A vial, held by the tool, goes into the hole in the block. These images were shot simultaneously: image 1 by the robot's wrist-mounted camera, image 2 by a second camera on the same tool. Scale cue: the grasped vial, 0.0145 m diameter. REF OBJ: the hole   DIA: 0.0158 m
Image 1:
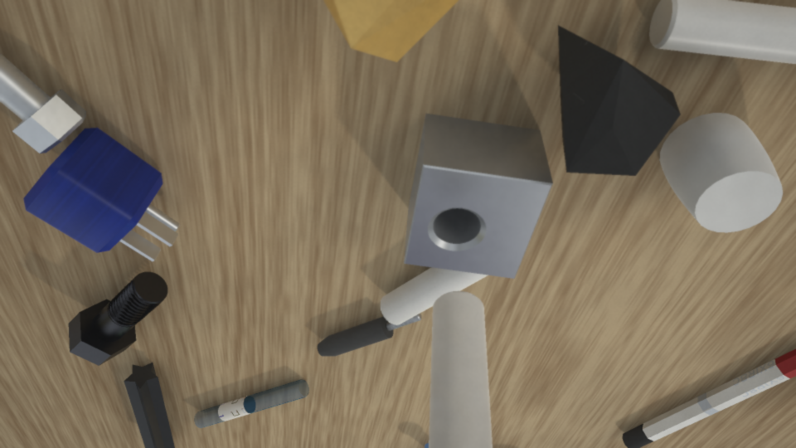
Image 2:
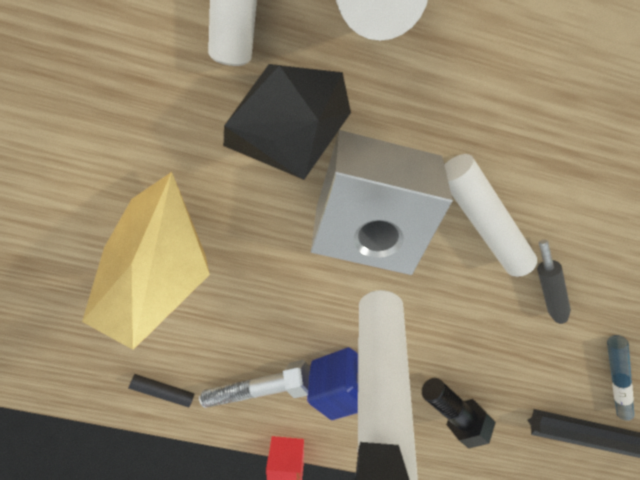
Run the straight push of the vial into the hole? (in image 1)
Yes. It's lined up and straight, so slide it straight in.
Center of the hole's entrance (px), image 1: (456, 230)
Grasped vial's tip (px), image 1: (458, 306)
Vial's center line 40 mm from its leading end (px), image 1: (460, 440)
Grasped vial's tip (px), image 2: (380, 303)
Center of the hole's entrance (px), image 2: (378, 239)
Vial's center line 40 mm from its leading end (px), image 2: (385, 417)
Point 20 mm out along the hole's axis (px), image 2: (379, 276)
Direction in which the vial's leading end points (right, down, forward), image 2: [0.07, -0.66, 0.74]
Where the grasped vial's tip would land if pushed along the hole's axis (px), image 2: (378, 239)
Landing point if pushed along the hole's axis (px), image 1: (456, 230)
